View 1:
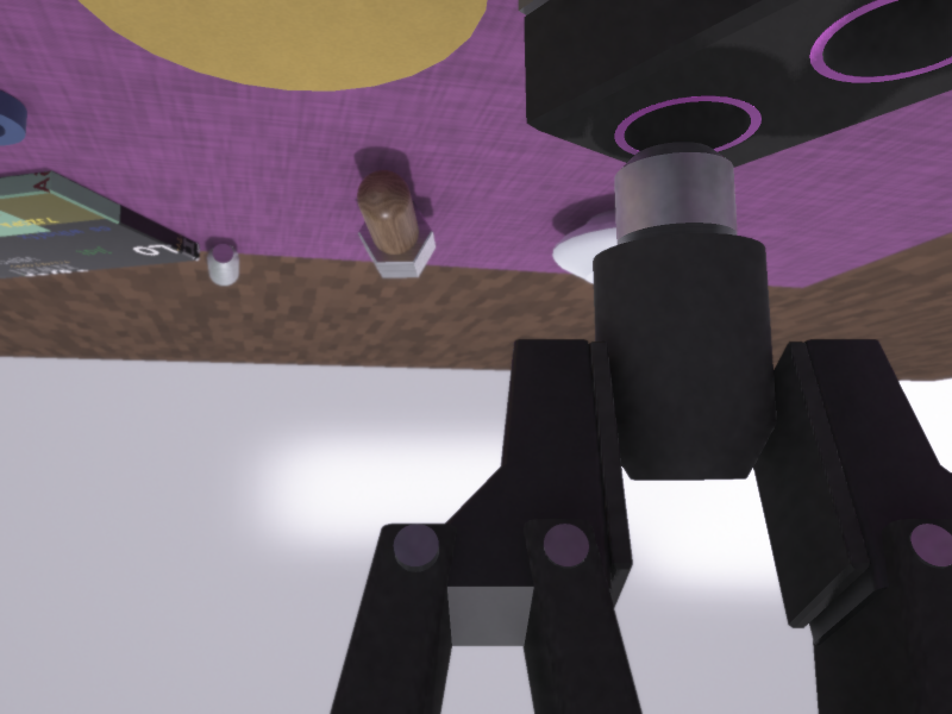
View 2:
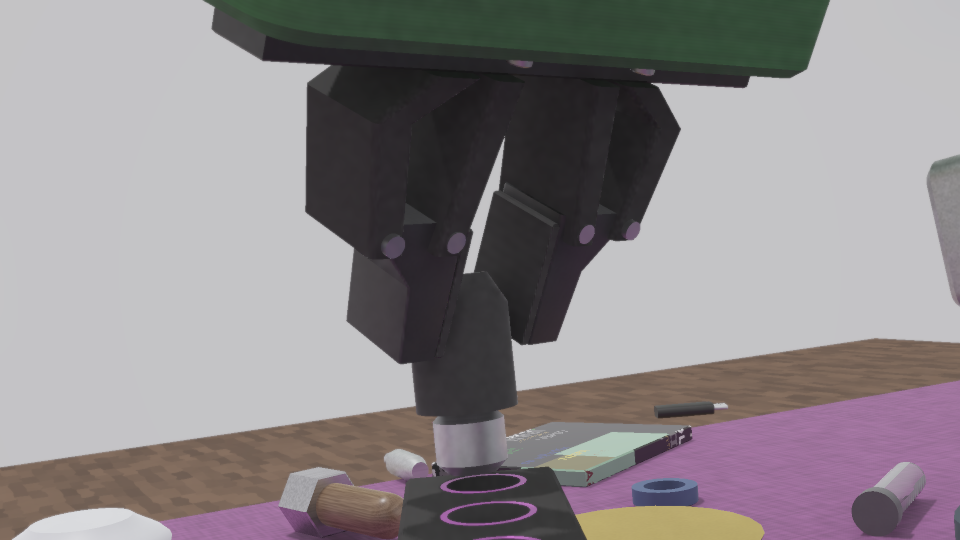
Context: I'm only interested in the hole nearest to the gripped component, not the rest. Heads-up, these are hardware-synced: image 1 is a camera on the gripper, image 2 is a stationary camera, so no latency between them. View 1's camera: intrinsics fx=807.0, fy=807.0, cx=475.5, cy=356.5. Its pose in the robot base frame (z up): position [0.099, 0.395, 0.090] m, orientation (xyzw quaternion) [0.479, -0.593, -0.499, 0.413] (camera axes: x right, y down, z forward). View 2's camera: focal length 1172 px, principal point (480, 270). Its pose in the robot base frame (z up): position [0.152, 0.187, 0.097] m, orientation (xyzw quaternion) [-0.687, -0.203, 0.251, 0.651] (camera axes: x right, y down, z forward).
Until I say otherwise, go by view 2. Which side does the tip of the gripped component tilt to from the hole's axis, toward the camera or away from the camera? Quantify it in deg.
1° toward
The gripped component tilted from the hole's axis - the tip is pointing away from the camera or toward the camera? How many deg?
1° toward
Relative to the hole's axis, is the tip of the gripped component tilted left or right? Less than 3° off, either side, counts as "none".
none
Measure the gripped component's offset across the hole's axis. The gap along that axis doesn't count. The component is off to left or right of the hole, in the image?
Left
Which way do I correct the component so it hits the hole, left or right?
right
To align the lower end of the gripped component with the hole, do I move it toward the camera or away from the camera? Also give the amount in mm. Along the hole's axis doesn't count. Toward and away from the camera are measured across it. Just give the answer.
3.9 mm toward
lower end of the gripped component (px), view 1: (672, 157)
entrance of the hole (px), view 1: (686, 130)
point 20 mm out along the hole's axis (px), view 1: (694, 276)
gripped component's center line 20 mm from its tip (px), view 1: (679, 300)
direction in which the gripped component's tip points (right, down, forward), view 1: [-0.01, -0.99, 0.14]
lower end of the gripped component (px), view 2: (473, 471)
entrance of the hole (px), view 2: (483, 483)
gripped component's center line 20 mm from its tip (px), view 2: (464, 381)
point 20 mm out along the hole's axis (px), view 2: (476, 392)
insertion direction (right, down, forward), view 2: [0.08, 1.00, 0.03]
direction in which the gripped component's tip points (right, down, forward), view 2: [0.10, 0.99, 0.01]
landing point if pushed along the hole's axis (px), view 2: (474, 480)
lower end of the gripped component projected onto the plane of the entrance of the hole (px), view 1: (671, 143)
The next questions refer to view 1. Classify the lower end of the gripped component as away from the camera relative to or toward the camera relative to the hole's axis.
away
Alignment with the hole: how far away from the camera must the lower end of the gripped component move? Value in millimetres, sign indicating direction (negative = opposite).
-3.8
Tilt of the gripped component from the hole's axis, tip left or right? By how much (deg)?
0°
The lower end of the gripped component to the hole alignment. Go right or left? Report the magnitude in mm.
2.1 mm right
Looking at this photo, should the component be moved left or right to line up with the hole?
It should be moved right.
